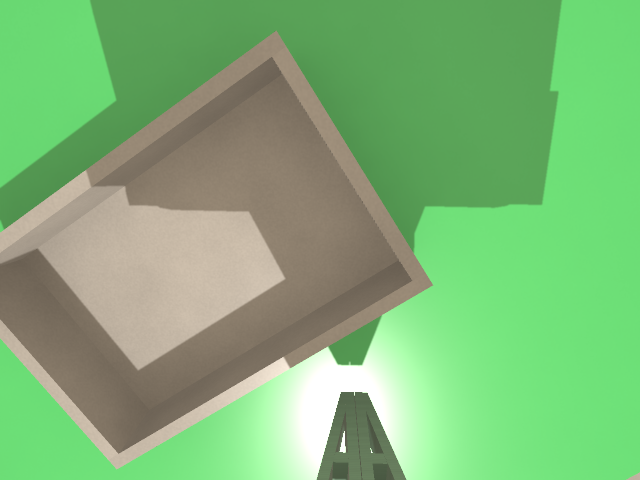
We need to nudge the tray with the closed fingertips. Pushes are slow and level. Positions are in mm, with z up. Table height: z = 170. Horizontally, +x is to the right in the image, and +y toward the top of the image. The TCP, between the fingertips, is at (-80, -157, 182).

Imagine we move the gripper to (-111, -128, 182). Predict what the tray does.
It slides along with almost no turn.

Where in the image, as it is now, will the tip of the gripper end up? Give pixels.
(253, 315)
